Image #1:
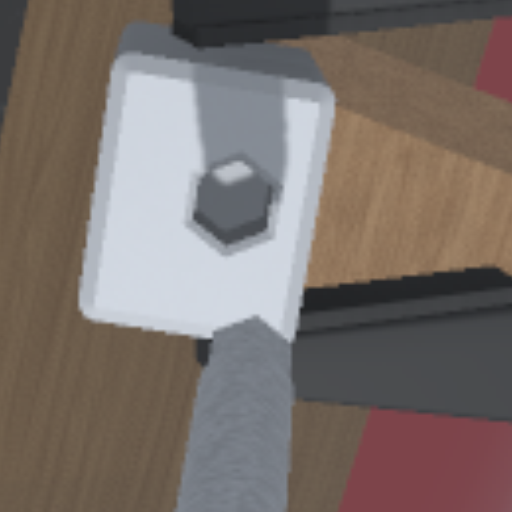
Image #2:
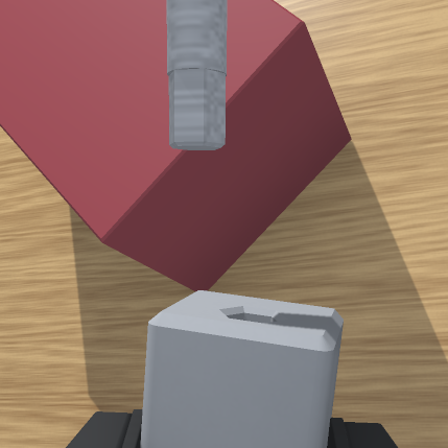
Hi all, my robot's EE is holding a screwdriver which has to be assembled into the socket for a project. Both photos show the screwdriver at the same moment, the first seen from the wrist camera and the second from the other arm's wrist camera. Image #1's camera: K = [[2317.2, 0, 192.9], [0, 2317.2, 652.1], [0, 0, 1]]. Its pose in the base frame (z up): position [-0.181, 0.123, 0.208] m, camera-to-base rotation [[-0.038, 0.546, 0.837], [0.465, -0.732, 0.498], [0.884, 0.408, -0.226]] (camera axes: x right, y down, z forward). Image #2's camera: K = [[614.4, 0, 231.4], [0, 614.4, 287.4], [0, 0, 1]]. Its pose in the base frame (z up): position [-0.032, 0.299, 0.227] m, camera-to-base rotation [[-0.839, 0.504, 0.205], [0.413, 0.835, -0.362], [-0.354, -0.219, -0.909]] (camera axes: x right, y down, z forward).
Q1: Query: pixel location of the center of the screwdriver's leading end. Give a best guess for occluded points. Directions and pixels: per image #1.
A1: [249, 357]
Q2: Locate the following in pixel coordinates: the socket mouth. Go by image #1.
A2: [233, 204]
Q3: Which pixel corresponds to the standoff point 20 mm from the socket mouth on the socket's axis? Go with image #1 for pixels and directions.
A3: [237, 238]
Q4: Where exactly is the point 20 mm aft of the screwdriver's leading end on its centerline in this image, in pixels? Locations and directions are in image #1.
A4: [240, 429]
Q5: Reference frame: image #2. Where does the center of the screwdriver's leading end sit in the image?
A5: [196, 148]
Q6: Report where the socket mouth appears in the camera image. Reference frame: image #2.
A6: [253, 314]
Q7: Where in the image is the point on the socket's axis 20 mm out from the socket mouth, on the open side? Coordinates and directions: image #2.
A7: [266, 178]
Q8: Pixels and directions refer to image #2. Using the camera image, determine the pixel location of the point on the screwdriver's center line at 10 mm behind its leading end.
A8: [196, 74]
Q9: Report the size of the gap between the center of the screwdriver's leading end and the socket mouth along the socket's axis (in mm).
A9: 23.3
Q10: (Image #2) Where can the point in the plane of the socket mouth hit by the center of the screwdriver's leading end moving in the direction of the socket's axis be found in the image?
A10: [184, 308]
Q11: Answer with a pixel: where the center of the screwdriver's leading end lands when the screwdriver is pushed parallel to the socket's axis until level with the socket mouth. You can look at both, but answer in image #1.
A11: [243, 307]
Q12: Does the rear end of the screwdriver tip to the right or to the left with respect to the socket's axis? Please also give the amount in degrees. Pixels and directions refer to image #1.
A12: 3.6° left
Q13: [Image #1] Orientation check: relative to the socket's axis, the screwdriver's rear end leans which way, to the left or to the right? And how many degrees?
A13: 3.6° left
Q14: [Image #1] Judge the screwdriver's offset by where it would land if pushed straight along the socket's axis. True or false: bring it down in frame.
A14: False
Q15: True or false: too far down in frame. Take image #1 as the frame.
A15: True
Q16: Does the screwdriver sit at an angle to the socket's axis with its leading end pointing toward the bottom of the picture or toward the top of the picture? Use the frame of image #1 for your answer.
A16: Up
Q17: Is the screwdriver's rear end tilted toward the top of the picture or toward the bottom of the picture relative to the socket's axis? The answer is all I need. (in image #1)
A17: Down
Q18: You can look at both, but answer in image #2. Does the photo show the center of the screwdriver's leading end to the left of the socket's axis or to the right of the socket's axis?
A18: Left
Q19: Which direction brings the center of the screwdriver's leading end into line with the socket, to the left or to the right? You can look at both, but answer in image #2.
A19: Right
